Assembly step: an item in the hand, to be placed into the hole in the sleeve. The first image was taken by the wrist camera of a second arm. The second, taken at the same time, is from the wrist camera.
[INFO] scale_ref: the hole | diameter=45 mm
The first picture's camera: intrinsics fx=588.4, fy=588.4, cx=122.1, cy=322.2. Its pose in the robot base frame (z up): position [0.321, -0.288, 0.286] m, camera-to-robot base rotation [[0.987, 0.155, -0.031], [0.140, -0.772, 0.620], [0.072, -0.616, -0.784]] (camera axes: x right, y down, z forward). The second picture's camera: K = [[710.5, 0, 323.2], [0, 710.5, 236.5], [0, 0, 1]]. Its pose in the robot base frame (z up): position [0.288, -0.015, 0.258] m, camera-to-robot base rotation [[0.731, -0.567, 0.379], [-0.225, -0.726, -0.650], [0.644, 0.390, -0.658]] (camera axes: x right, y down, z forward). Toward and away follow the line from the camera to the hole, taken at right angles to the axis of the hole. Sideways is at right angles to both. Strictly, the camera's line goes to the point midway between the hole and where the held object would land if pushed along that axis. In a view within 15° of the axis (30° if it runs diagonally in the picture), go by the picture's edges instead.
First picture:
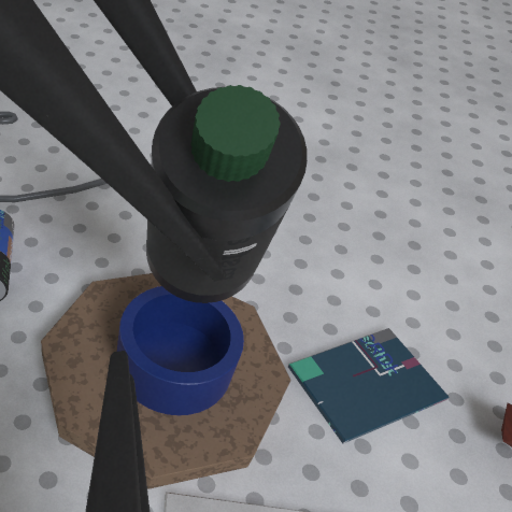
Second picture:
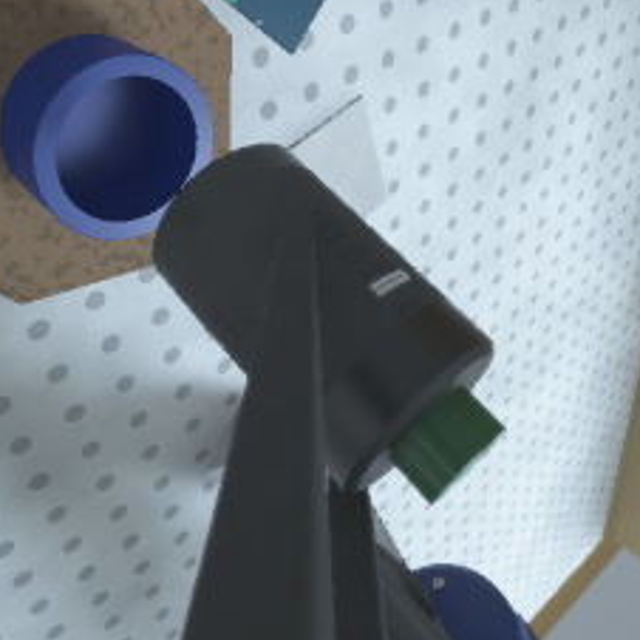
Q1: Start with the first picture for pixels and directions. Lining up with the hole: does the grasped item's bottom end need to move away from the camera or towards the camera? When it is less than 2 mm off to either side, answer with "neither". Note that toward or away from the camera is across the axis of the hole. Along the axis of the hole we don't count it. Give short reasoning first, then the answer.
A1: The first picture: leading end at (201, 252), hole at (181, 331)
The second picture: leading end at (223, 210), hole at (131, 151)
Let g be the gap along the axis, d the offset away from the first picture's camera, and s the offset to the right in the first picture
s ≈ 0.0 mm
In the first picture it looks 31.8 mm out along the axis: 0.62 g + 0.78 d = 31.8
In the second picture it looks 25.9 mm out along the axis: 0.54 g - 0.71 d + 0.46 s = 25.9
Solving: g = 49.7 mm, d = 1.3 mm
Answer: neither
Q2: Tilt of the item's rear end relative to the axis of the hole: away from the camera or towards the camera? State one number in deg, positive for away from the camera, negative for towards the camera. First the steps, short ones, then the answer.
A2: If it were straight, the item would be seen about 46° from end-on
It's seen about 25° from end-on
Its rear end leans 46 - 25 = 21° towards the camera, so its leading end points away from the camera
Answer: -21
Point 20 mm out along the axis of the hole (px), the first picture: (188, 302)
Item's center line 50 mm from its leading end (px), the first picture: (219, 185)
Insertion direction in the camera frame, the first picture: [-0.07, 0.62, 0.78]
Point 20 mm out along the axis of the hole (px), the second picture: (165, 174)
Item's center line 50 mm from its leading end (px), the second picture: (360, 353)
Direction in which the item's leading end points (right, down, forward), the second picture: [-0.66, -0.64, 0.39]
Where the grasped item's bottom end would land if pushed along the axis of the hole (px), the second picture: (130, 148)
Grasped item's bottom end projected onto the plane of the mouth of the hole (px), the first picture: (182, 329)
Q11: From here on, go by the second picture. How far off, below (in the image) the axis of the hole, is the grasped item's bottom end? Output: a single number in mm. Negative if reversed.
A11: -0.6
